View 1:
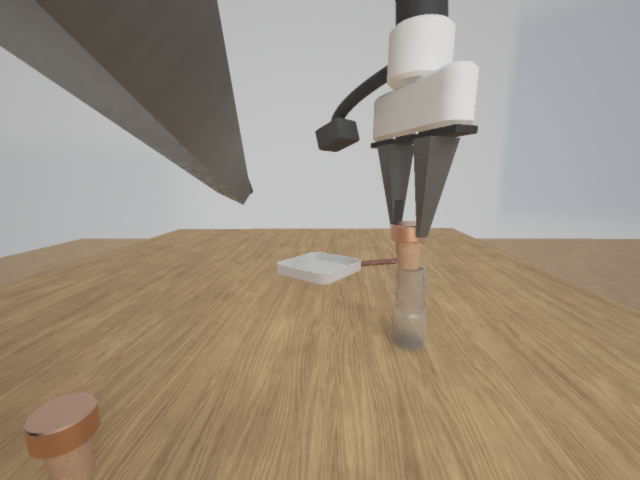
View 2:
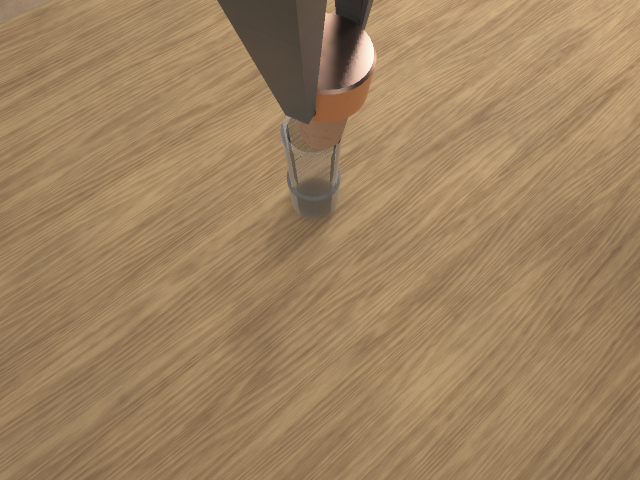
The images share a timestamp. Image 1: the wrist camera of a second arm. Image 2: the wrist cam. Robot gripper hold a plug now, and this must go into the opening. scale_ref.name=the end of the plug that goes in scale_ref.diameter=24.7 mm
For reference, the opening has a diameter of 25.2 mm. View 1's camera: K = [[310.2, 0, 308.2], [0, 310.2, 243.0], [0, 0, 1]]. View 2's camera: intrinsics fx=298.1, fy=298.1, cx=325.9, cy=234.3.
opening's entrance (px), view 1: (411, 267)
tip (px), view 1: (408, 266)
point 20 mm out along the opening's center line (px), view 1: (412, 248)
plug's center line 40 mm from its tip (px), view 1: (408, 228)
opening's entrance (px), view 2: (311, 130)
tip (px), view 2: (321, 130)
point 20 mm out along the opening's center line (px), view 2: (310, 100)
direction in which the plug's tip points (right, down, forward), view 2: [-0.05, 0.27, 0.96]
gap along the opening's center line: 2 mm
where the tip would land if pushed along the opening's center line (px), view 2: (321, 132)
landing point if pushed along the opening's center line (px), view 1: (407, 268)
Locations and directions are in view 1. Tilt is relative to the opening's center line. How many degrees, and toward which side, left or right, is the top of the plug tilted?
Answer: 1.7 degrees, left
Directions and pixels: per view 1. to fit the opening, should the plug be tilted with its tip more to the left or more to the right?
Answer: left
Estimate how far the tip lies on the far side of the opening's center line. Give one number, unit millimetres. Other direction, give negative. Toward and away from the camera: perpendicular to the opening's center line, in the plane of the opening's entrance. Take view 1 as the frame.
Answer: -4
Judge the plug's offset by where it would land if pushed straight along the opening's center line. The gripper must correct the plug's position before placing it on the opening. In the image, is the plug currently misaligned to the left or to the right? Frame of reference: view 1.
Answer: To the left
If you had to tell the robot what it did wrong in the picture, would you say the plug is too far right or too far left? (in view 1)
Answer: I'd say it's too far left.
